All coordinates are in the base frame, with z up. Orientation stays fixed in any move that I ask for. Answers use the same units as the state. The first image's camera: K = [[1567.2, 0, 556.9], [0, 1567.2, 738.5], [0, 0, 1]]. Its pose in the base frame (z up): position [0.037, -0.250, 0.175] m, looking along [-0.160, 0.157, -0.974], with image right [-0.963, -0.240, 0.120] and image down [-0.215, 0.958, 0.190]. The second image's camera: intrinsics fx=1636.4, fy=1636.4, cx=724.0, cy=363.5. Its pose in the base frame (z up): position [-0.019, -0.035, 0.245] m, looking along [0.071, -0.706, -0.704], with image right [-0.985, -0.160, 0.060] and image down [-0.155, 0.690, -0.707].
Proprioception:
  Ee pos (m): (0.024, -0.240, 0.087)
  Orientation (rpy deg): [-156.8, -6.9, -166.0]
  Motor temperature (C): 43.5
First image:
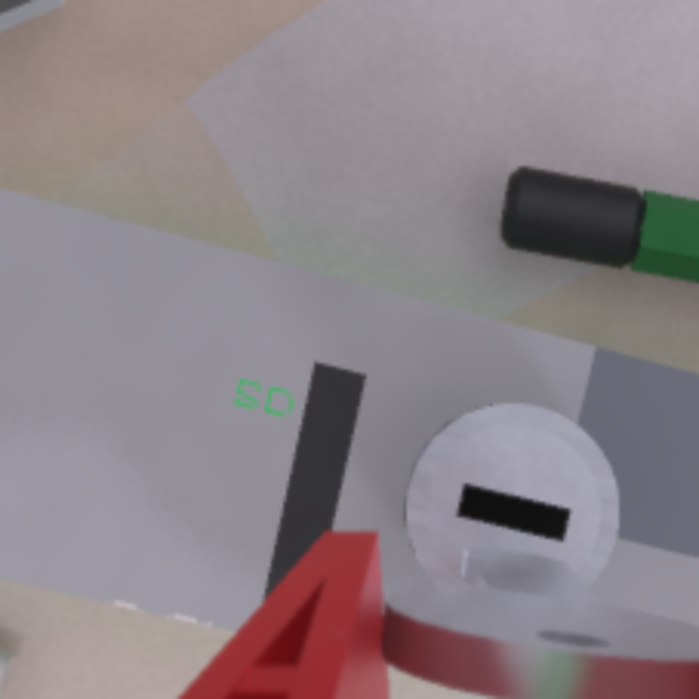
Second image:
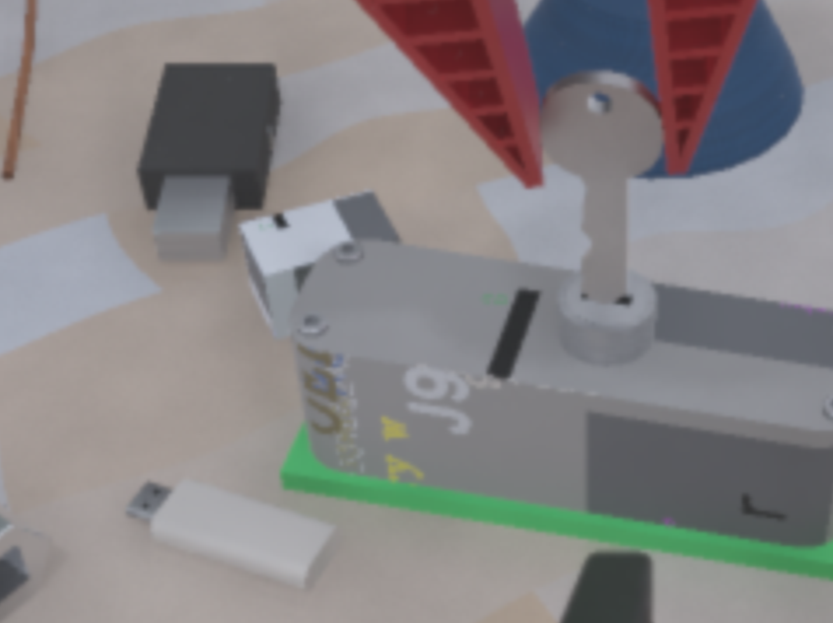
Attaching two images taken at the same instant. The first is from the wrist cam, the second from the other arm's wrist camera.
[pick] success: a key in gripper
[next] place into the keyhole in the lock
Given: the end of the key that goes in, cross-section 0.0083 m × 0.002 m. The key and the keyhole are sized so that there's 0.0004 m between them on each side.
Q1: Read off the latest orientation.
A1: [-156.8, -6.9, -166.0]
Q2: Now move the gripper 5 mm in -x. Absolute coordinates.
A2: (0.019, -0.240, 0.087)
